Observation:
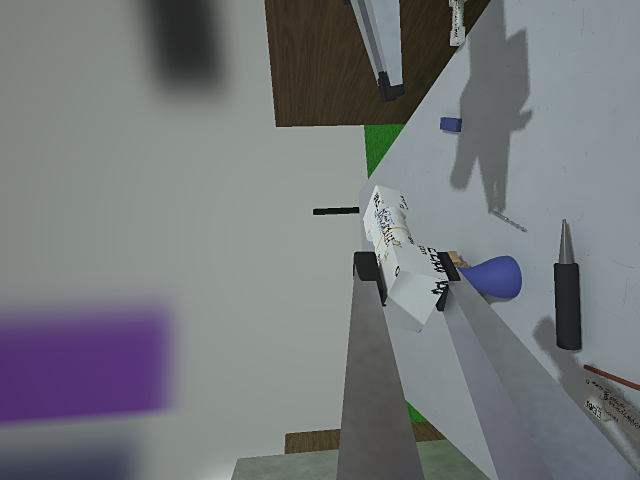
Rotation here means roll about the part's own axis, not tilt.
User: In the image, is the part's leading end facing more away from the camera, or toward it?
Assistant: Away
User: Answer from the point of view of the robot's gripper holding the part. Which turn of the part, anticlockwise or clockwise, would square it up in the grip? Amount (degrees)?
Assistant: Anticlockwise, 14.5°
